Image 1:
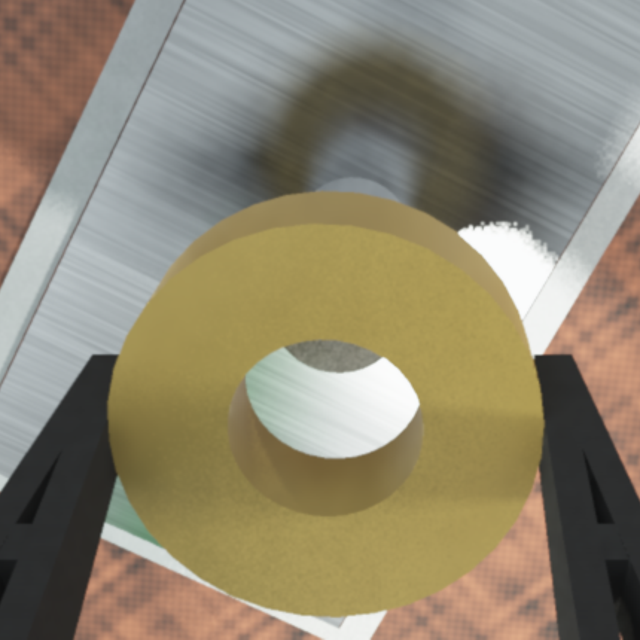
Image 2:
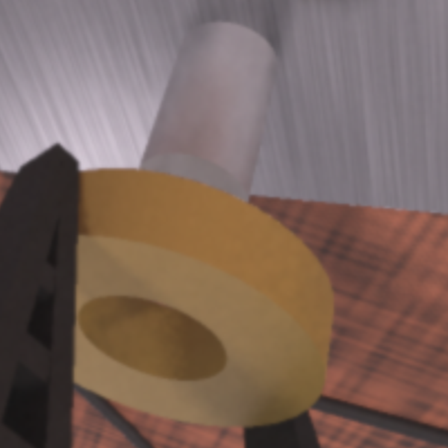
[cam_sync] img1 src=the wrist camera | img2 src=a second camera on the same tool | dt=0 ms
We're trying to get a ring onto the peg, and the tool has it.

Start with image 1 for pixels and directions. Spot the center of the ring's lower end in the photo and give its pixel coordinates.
(334, 378)

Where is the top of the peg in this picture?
(337, 311)

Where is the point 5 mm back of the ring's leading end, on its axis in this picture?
(329, 405)

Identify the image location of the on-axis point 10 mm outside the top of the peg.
(329, 355)

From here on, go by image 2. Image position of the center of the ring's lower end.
(170, 270)

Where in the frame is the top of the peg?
(191, 190)

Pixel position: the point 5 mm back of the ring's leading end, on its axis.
(160, 307)

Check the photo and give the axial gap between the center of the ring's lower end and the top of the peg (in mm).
12.7 mm

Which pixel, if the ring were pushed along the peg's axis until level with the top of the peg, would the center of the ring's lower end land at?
(194, 186)

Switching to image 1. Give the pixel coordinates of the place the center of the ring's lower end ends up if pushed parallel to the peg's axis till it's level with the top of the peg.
(344, 320)

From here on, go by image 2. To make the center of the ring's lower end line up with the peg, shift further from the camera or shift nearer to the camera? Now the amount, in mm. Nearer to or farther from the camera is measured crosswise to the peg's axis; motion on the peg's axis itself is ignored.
further, 1.2 mm

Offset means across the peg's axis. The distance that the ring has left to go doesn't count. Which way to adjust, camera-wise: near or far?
Far.

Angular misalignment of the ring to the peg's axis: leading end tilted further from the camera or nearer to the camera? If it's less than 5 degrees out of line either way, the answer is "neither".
neither
